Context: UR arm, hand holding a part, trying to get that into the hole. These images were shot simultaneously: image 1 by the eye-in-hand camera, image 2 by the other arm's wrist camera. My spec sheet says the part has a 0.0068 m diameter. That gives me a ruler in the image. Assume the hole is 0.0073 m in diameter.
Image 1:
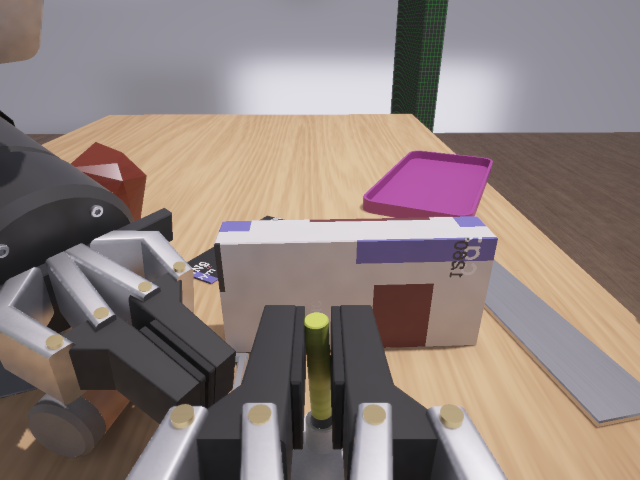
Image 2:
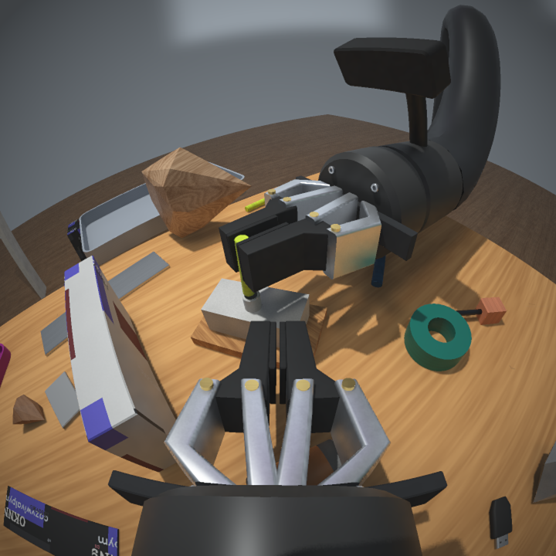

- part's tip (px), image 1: (321, 411)
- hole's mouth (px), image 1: (321, 418)
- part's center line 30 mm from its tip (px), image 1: (317, 337)
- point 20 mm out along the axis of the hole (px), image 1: (322, 369)
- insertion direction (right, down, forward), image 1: [0.00, 0.89, 0.45]
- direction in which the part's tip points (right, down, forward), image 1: [0.05, 0.88, 0.48]
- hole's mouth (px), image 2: (250, 294)
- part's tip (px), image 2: (248, 292)
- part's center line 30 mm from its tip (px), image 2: (243, 249)
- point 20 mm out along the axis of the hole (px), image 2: (244, 267)
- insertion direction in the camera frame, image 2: [0.08, 0.73, 0.68]
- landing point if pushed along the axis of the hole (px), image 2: (249, 295)
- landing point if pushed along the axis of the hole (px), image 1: (321, 416)
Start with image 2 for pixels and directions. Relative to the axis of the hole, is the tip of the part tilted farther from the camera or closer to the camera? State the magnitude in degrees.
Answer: farther, 1.7°
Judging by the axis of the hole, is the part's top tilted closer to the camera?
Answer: yes
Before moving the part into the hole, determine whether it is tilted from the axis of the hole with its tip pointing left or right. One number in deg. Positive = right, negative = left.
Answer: -3.1
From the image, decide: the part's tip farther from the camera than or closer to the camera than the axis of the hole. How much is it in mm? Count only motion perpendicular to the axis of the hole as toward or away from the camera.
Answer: closer, 0.3 mm
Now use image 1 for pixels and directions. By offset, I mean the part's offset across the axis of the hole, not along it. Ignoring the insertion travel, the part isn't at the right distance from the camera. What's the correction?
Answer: Bring it closer to the camera.
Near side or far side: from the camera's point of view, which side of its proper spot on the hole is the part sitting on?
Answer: Far side
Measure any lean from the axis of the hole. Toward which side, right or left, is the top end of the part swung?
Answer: left
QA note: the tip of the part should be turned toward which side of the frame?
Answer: Left
